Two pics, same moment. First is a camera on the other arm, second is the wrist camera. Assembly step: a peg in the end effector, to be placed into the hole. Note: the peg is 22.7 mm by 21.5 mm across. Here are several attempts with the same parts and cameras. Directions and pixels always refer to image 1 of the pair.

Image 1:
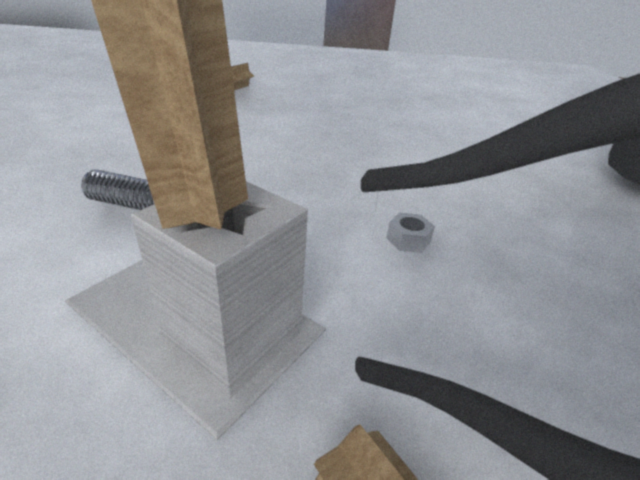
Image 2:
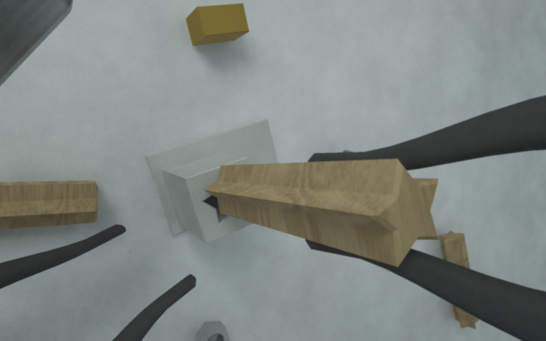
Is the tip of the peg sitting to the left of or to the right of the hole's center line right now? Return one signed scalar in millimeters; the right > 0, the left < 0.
-5.0
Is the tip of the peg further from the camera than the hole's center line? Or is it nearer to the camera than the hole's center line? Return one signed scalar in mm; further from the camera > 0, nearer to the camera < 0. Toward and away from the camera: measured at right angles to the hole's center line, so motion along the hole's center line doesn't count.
-3.7
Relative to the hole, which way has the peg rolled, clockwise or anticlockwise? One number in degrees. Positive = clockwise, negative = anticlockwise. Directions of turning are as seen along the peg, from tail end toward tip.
0.4
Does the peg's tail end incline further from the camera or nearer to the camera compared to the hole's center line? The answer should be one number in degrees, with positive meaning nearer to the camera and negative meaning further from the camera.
2.2
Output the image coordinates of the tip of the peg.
(202, 209)
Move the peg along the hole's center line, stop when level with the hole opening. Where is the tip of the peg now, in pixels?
(204, 219)

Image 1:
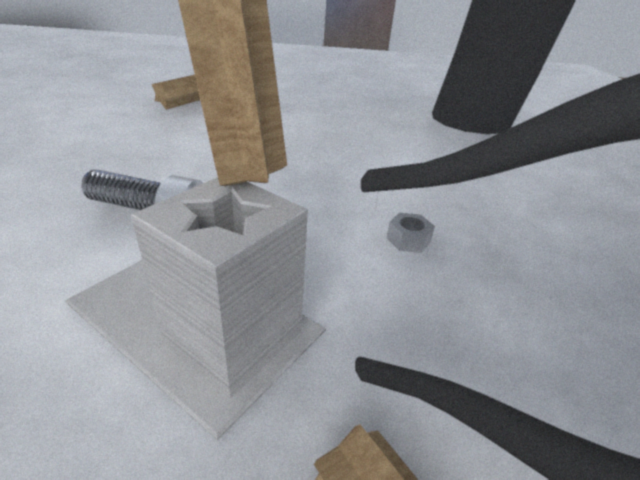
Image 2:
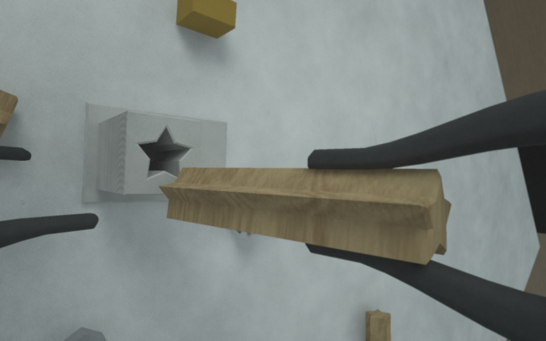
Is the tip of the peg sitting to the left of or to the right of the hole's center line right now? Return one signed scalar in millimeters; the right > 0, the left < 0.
8.4
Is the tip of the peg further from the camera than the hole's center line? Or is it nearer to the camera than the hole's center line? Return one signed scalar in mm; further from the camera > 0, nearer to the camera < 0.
16.0
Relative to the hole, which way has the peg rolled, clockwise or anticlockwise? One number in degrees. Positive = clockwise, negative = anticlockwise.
0.0
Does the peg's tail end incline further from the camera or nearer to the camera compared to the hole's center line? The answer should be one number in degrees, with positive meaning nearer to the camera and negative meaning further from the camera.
-7.5
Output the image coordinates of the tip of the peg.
(250, 174)
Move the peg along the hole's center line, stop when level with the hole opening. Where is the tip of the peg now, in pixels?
(250, 182)

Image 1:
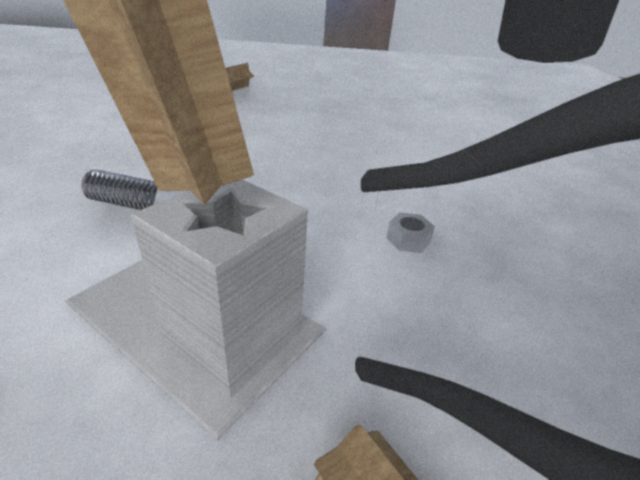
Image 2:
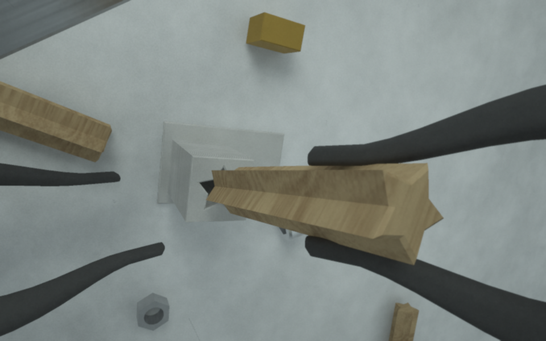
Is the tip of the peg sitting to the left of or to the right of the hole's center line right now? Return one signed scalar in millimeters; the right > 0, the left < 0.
-2.6
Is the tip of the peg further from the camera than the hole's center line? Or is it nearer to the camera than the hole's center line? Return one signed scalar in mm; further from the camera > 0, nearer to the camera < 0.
-4.4
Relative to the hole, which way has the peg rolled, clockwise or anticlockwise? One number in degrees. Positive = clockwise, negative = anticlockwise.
27.4
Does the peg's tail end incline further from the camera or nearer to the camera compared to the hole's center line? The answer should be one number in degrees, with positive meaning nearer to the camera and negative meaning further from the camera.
7.4
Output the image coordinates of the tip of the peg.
(208, 176)
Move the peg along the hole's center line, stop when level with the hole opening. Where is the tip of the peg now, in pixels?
(213, 220)

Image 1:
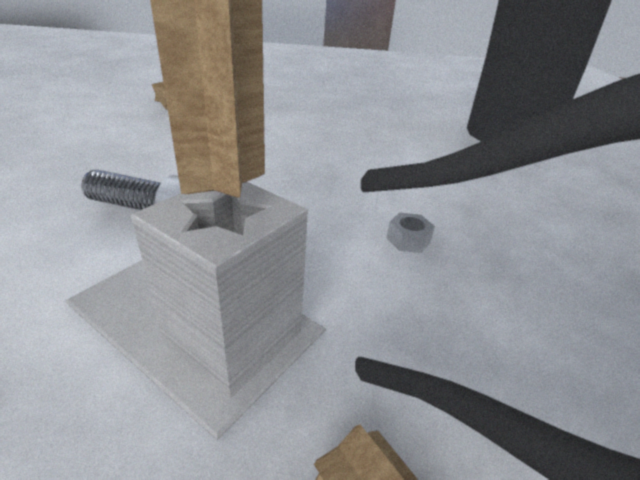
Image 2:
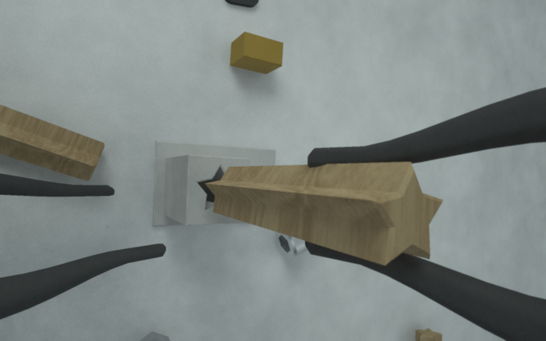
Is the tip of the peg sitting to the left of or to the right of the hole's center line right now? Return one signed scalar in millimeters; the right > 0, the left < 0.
0.0
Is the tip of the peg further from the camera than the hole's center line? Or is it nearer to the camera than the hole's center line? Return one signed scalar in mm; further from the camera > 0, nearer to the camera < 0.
0.0
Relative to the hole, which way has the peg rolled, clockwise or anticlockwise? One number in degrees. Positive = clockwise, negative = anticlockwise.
0.0
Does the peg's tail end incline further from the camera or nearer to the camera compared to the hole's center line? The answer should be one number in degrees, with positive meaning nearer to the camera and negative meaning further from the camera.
0.0
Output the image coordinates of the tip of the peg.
(219, 180)
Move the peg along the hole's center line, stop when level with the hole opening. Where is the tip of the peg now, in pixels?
(222, 210)

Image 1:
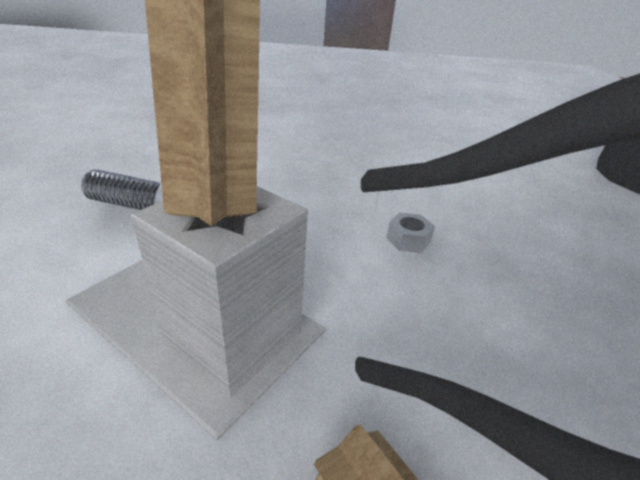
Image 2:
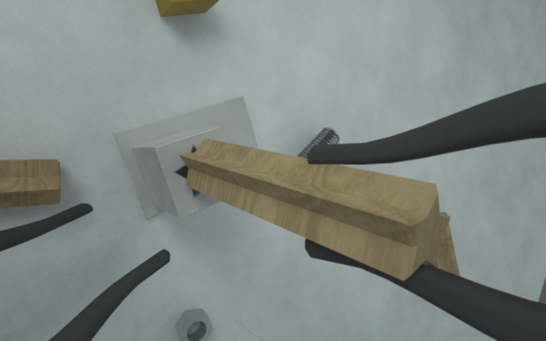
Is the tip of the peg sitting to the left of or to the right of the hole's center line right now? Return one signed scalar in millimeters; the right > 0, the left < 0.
-2.8
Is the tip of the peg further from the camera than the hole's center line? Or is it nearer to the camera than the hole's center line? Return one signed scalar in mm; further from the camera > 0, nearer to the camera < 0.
-2.4
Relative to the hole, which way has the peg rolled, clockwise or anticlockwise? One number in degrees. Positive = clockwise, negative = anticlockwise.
22.3
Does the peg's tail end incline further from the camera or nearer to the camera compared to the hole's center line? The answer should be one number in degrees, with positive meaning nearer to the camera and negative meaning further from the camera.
-9.6
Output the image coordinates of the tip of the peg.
(211, 210)
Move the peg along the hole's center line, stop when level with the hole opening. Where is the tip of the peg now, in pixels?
(212, 216)

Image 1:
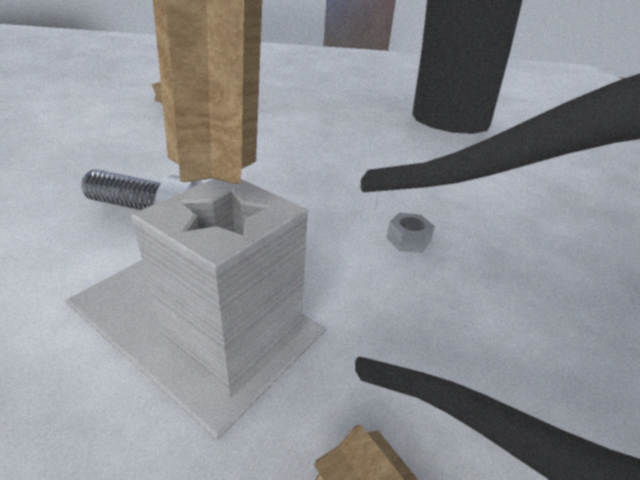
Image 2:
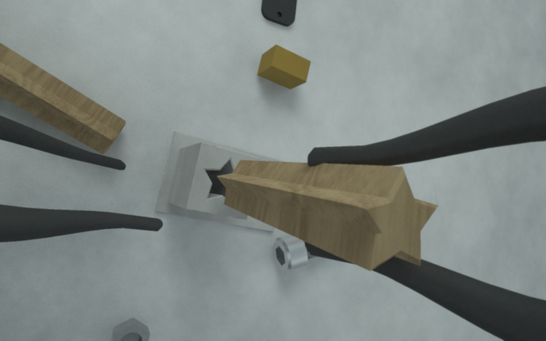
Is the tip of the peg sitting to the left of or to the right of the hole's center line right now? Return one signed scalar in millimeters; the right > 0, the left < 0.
-1.5
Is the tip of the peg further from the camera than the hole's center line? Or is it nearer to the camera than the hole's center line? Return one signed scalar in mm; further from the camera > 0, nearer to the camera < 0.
2.2
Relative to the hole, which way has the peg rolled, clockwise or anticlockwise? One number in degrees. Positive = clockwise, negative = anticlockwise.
-11.1
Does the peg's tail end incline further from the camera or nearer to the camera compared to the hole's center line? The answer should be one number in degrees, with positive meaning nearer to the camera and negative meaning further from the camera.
-0.8
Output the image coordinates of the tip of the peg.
(212, 168)
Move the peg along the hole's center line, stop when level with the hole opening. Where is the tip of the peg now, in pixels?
(216, 207)
